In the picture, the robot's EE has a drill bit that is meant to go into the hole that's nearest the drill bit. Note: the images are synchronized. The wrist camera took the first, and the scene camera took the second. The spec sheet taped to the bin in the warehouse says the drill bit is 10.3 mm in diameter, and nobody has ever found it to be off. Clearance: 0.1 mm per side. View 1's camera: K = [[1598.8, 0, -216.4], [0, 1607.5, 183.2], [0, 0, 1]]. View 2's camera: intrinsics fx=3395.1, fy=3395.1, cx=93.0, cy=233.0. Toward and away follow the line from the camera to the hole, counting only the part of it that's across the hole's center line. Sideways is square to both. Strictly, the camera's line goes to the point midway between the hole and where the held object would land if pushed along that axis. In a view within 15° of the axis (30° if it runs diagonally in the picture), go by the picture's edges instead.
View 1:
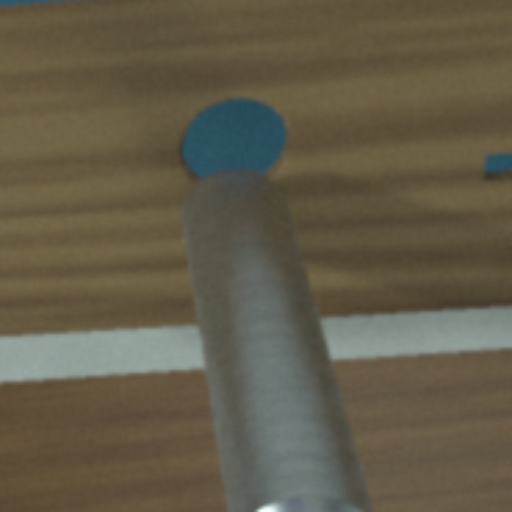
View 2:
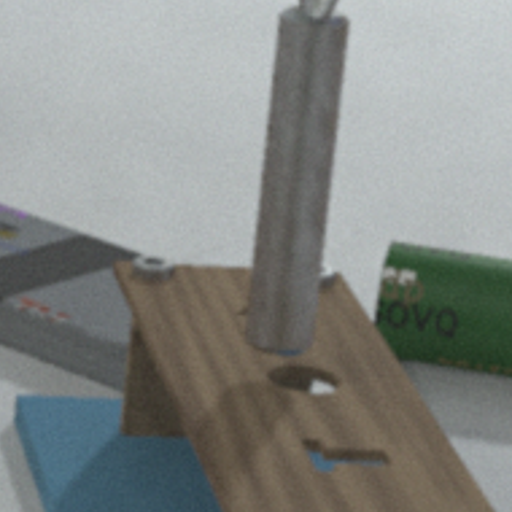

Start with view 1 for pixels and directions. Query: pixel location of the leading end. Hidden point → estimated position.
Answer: (233, 209)

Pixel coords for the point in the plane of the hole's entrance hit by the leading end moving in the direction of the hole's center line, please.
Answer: (225, 187)

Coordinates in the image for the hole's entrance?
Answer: (236, 147)

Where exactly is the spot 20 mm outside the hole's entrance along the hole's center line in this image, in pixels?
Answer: (276, 251)

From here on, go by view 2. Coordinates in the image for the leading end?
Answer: (277, 347)

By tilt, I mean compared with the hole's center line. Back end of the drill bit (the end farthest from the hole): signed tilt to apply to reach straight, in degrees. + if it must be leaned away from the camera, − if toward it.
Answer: -4°

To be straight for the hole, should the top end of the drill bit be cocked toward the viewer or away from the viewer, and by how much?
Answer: Toward the viewer, 4°

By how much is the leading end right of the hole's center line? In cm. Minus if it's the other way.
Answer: -0.46

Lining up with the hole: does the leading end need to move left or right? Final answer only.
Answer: right

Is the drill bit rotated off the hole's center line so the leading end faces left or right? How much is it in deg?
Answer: right, 1 degree

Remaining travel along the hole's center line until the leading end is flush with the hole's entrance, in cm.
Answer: 0.44 cm

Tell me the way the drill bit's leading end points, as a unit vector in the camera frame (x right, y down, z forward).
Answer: [-0.09, 0.97, 0.24]

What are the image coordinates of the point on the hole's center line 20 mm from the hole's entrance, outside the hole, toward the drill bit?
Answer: (321, 252)

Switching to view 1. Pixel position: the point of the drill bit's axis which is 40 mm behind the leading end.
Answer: (289, 465)

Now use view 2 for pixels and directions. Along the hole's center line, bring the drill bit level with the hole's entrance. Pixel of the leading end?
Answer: (274, 375)

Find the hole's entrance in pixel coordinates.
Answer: (304, 379)

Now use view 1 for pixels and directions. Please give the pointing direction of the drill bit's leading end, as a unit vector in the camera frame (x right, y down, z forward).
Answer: [0.13, -0.48, 0.87]

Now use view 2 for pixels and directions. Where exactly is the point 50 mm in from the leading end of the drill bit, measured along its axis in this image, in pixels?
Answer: (314, 17)
